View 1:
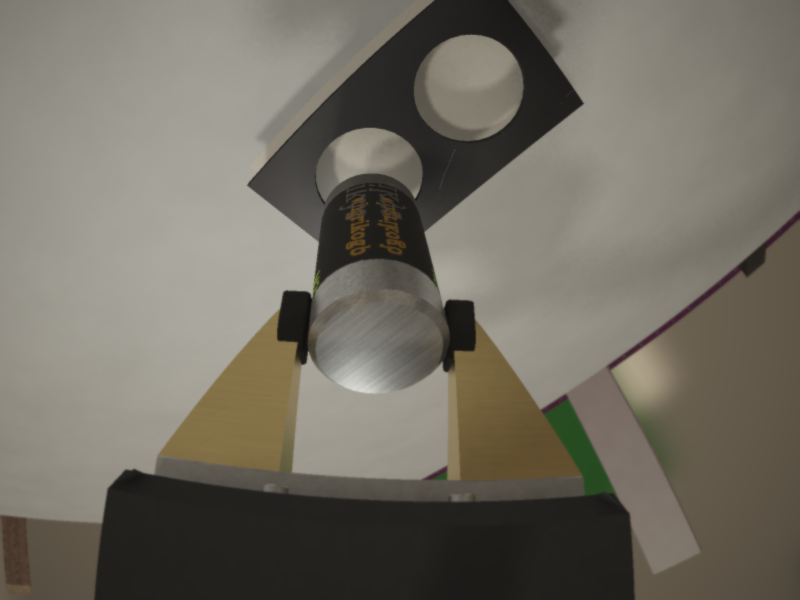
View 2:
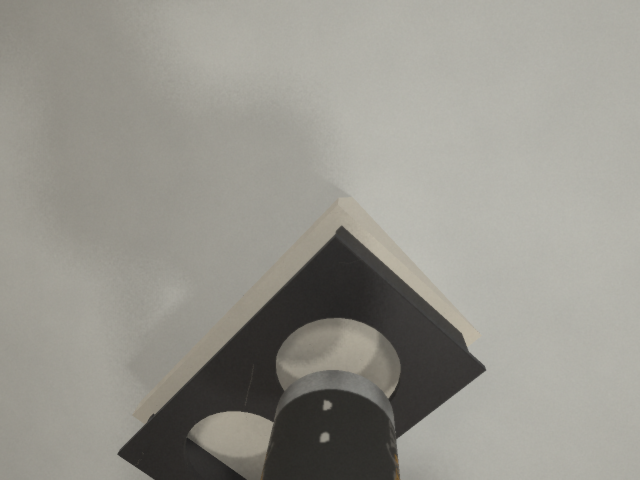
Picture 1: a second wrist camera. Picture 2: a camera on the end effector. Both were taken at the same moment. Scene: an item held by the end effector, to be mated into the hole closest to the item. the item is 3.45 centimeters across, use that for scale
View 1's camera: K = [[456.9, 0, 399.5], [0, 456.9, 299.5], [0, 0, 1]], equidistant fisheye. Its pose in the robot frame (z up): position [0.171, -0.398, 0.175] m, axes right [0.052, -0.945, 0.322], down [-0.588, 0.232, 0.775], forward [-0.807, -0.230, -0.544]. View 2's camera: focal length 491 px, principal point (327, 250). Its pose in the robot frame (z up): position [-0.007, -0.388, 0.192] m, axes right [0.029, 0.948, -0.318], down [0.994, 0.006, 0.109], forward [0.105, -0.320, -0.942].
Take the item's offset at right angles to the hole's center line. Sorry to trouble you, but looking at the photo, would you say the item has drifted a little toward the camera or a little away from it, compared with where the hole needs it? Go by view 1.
away

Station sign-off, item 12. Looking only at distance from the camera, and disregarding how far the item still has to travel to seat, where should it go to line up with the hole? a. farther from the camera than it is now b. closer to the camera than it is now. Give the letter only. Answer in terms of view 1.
b
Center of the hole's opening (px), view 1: (369, 179)
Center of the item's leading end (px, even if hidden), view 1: (370, 215)
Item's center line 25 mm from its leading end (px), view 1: (372, 251)
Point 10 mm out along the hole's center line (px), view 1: (370, 189)
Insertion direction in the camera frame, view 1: [-0.08, -0.62, 0.78]
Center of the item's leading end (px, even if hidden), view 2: (334, 414)
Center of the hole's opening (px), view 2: (337, 373)
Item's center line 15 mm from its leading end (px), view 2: (332, 452)
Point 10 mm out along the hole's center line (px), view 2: (336, 392)
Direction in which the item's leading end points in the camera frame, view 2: [0.06, -0.37, 0.93]
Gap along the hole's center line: 24.8 mm
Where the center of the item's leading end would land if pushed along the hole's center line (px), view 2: (337, 365)
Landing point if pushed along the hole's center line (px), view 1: (368, 187)

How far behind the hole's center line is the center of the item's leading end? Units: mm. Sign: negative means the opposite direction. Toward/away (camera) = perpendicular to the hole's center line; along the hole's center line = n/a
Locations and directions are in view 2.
-3.4

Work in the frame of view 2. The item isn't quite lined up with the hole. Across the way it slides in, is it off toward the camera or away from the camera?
toward
